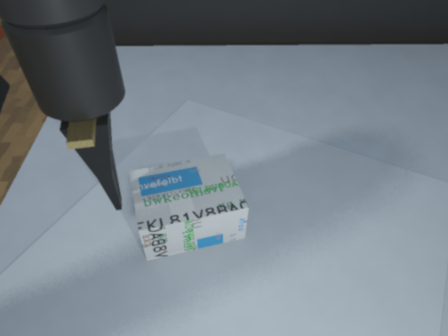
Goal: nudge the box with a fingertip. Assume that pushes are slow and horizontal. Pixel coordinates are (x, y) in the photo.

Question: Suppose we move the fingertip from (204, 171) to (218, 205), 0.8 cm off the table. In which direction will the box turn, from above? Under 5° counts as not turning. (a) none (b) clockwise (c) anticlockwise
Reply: b
